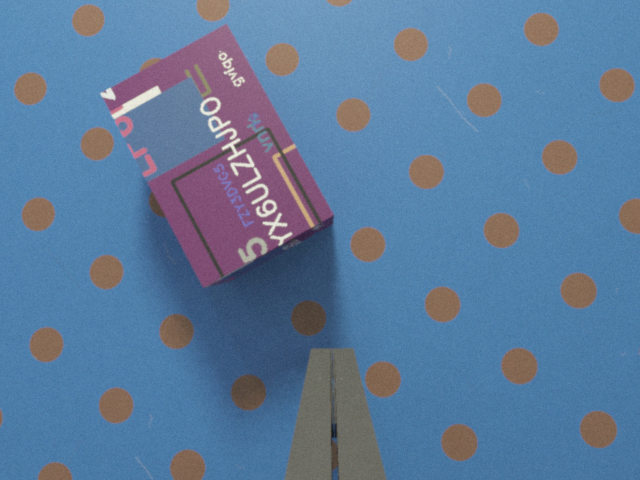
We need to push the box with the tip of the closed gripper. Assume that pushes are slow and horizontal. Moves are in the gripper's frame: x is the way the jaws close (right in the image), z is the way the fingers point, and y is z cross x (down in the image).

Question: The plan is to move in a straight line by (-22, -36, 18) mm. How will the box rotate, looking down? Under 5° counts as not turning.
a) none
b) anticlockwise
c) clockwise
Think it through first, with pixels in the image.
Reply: The push goes from (332, 354) to (267, 236).
In the image, it goes mostly up.
The center of mass is at (227, 164). Projected to the push's height, it's at (231, 168).
The push's line passes through the center of mass.
Pushing up, through the center of mass, slides it with almost no turn.
Answer: a
